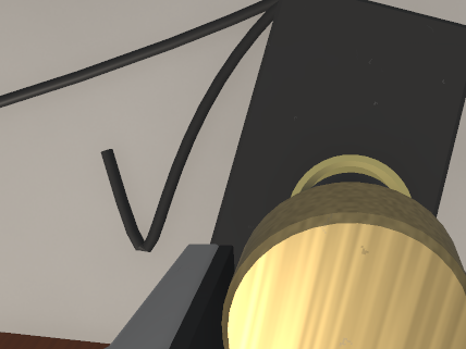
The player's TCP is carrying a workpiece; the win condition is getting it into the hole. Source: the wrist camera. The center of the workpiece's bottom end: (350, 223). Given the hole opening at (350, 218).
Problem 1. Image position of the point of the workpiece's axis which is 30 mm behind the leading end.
(350, 314)
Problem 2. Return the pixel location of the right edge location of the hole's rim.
(408, 218)
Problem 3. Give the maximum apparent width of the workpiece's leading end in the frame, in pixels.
108 px
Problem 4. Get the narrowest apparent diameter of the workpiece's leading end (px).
99 px
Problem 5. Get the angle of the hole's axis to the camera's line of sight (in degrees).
3.3 degrees
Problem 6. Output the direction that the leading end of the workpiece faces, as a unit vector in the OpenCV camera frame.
[0.00, -0.25, 0.97]
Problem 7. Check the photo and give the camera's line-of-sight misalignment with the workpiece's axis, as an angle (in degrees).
24.3 degrees
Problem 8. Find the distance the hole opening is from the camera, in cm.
12.5 cm
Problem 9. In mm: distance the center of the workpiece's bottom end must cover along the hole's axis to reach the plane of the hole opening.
Hard to tell from nearly end-on: probably 11 to 24 mm. A side view would help.
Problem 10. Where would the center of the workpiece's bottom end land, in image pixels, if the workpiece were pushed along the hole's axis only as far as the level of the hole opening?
(349, 219)
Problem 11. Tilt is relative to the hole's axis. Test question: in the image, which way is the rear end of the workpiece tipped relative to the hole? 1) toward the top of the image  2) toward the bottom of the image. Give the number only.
2
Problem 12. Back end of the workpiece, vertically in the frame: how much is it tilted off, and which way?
20.5°, down
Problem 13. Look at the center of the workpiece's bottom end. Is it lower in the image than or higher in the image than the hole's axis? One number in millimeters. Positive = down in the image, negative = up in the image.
0.1
